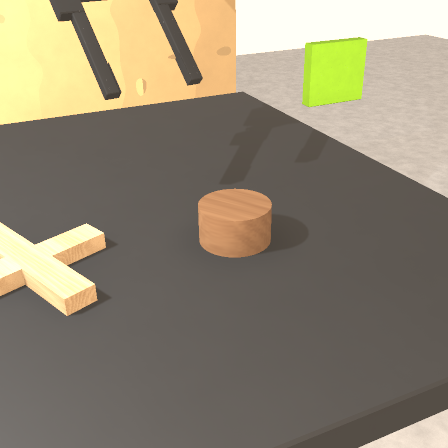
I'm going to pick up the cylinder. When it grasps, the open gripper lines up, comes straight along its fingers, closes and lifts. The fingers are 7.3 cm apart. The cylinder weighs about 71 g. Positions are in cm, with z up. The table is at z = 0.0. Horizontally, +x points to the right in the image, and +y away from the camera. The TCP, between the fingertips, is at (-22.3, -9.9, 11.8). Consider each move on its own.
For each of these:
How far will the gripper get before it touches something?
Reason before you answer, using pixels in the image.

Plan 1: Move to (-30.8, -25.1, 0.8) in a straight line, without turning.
Path of the gripper's tip: (156, 88) to (39, 277)
Height above the table: 11.8 cm to 0.8 cm
After 18.7 cm, a finger hits the cross-shaped piece at (6, 272).
Answer: About 18.7 cm

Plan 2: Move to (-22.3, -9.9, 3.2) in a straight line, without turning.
Path of the gripper's tip: (156, 88) to (162, 173)
Height above the table: 11.8 cm to 3.2 cm
Nothing is in the way.
Answer: All the way
